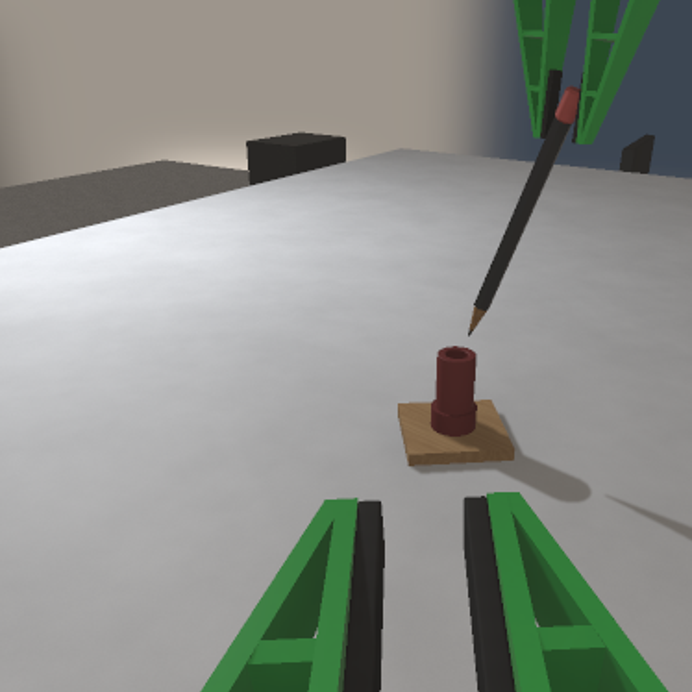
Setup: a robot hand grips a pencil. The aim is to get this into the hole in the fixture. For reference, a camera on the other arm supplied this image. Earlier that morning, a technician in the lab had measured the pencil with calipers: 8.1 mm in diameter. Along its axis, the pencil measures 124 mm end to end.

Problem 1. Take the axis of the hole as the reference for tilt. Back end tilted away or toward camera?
toward
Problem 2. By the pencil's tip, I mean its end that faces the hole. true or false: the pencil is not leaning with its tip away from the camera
false
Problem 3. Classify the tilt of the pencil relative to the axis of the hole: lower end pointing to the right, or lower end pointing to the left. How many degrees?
Left, 17°
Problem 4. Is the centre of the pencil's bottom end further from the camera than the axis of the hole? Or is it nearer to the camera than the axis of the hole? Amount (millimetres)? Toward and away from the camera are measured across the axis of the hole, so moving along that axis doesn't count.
Can't tell exactly from this view: somewhere between 2 mm further and 12 mm further. A closer look or another angle would help.
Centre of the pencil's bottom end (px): (468, 336)
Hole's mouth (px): (457, 353)
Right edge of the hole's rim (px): (468, 354)
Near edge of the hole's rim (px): (456, 358)
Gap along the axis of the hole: 8 mm
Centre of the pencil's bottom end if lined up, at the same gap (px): (457, 339)
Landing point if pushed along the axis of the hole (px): (467, 350)
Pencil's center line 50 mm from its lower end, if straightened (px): (474, 235)
